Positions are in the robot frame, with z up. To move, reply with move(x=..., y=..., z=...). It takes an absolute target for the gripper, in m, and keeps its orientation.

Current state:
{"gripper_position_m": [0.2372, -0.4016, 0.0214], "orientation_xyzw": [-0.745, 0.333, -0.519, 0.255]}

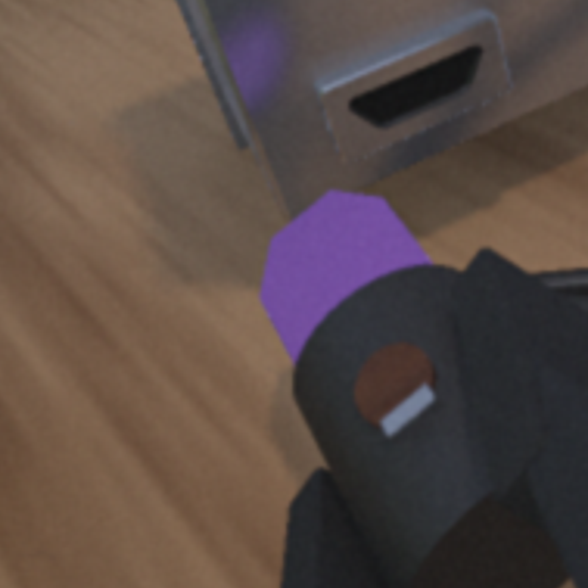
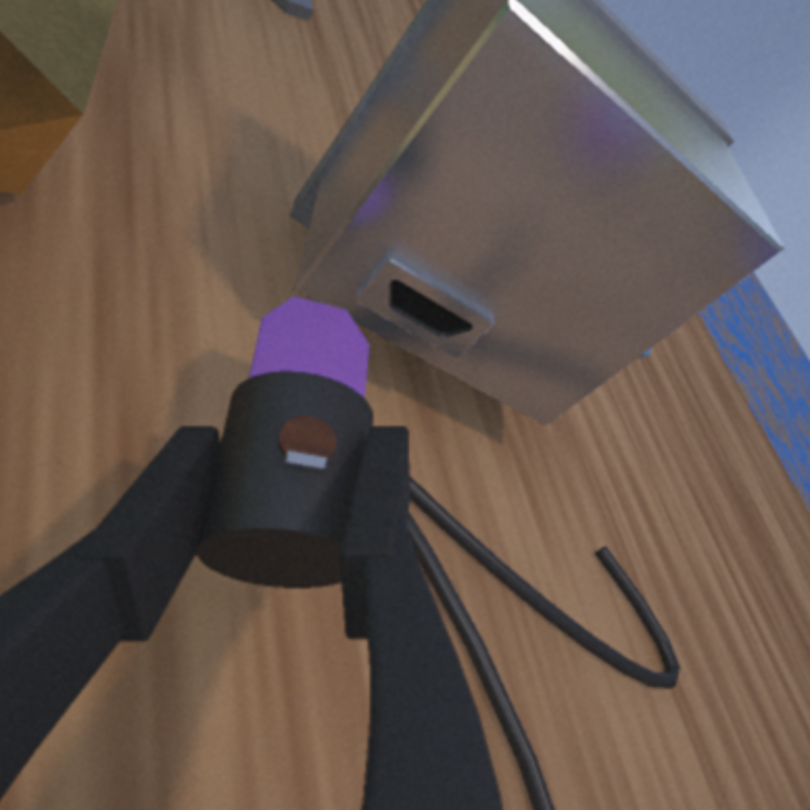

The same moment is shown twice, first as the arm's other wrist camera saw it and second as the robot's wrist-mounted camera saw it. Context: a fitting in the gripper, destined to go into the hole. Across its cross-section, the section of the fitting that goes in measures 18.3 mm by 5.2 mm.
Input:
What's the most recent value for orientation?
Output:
[-0.745, 0.333, -0.519, 0.255]
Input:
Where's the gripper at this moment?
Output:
[0.2372, -0.4016, 0.0214]
